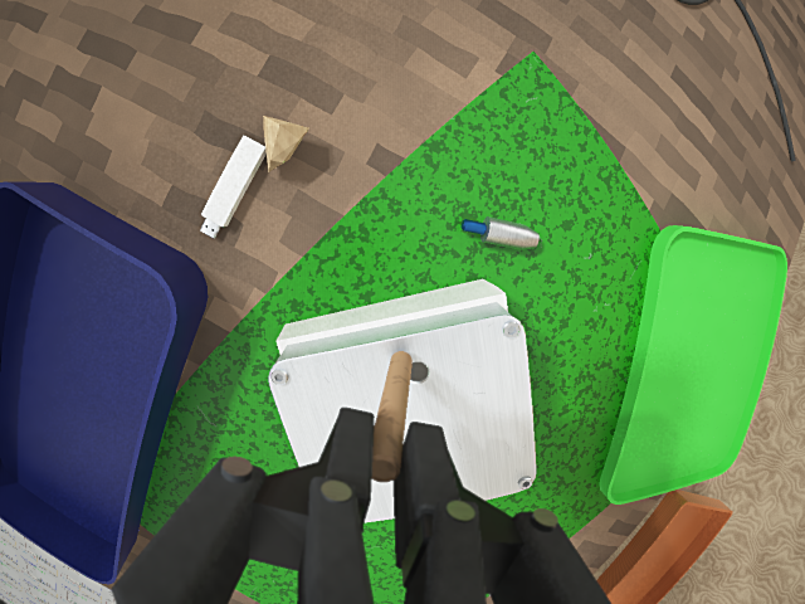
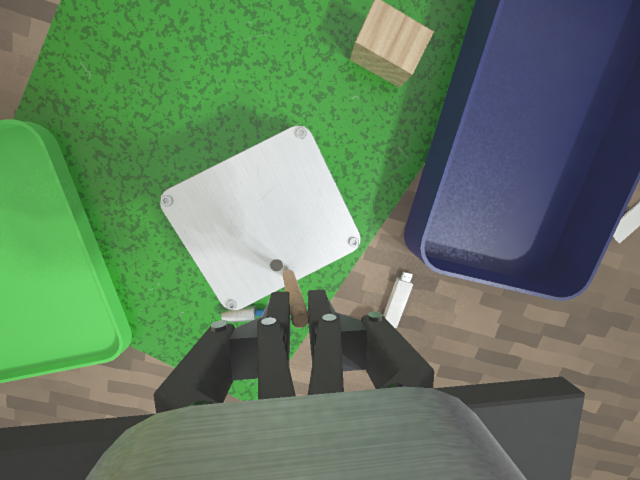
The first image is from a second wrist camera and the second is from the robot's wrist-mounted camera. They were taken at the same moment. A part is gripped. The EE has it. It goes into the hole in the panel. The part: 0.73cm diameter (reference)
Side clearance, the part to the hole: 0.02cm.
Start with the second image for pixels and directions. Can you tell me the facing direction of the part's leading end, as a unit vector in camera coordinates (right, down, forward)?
[-0.21, -0.16, 0.96]
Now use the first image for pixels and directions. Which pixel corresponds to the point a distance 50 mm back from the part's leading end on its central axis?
(387, 442)
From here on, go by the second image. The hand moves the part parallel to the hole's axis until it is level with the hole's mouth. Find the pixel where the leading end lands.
(288, 272)
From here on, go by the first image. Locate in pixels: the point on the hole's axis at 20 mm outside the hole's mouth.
(422, 398)
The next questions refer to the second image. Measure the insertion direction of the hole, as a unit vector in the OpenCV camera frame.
[-0.11, -0.18, 0.98]
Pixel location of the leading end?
(288, 275)
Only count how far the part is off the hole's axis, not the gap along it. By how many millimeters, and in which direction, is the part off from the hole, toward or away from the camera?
3.6 mm away from the camera
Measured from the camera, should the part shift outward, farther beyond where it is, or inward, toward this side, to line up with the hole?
Inward
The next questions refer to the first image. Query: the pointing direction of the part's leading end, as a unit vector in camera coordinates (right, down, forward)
[0.07, -0.23, 0.97]
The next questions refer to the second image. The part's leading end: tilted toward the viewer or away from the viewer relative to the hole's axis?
away
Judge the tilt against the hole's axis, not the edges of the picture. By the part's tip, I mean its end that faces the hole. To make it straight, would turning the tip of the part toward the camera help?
Yes
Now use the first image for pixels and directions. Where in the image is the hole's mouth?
(417, 372)
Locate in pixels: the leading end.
(401, 360)
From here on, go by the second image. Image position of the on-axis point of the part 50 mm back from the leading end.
(297, 308)
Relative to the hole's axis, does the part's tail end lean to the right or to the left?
right
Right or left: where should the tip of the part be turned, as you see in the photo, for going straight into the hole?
right
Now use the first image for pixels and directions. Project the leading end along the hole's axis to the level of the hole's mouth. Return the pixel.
(401, 355)
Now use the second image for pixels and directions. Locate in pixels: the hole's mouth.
(276, 265)
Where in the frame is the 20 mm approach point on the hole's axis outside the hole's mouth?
(274, 276)
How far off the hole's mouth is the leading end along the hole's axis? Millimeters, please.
4.1 mm
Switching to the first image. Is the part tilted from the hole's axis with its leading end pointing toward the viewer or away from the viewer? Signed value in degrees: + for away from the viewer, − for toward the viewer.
1.0
